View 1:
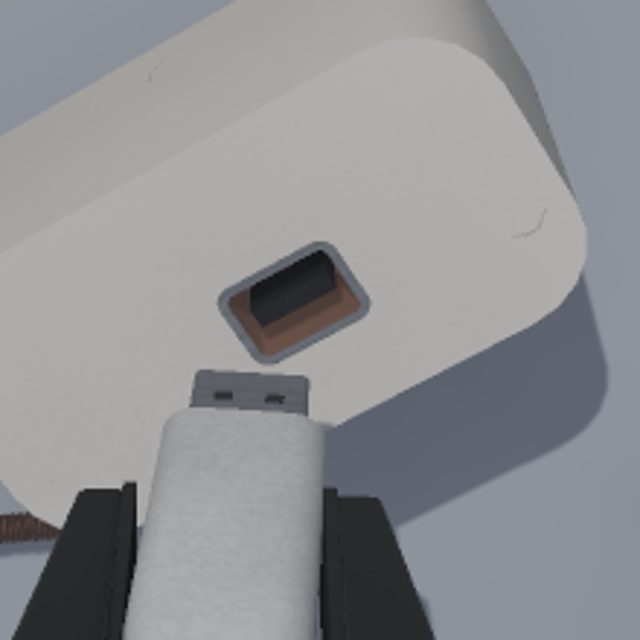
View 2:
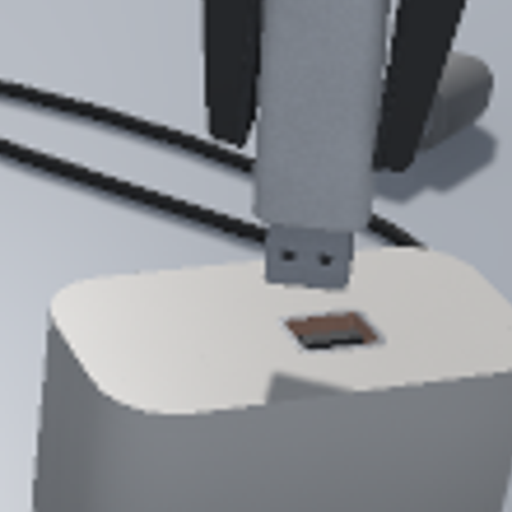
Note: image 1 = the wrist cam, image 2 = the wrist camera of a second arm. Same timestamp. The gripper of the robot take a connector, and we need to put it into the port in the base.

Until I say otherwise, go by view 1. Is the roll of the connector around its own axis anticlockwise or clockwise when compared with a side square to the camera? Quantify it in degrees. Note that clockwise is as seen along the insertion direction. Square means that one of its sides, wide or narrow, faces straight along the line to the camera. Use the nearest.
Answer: Anticlockwise, 5°
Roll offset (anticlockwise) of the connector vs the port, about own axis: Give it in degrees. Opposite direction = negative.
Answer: -33
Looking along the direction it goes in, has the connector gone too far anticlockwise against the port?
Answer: No
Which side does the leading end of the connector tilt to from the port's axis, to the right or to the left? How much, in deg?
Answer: Right, 5°
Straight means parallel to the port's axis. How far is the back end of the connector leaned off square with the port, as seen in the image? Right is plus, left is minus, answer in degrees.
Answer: -5°
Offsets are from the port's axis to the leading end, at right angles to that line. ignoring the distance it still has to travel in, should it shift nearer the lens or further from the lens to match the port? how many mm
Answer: nearer the lens, 5.0 mm
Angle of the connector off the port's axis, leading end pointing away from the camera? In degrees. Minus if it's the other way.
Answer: 0
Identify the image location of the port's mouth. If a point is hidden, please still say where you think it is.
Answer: (293, 303)
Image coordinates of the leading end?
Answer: (251, 404)
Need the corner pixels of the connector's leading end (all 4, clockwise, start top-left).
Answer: (195, 367), (309, 374), (306, 440), (194, 433)
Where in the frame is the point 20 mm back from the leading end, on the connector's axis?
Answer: (236, 523)
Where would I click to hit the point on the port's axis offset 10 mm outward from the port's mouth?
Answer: (297, 353)
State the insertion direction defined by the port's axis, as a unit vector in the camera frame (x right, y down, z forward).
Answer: [0.01, -0.41, 0.91]
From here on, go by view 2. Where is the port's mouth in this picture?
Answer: (332, 331)
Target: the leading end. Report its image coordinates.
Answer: (308, 274)
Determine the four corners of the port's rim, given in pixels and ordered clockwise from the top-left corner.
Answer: (282, 320), (356, 312), (382, 342), (306, 351)
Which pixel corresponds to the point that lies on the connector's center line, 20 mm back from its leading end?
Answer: (317, 144)
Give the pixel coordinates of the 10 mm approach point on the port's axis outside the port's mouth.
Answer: (342, 270)
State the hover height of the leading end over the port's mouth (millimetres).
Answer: 11.3 mm
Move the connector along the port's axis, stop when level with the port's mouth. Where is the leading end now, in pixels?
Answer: (296, 343)
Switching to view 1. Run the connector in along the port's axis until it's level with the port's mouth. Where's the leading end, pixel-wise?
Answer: (250, 346)
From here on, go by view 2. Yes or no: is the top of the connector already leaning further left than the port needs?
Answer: yes
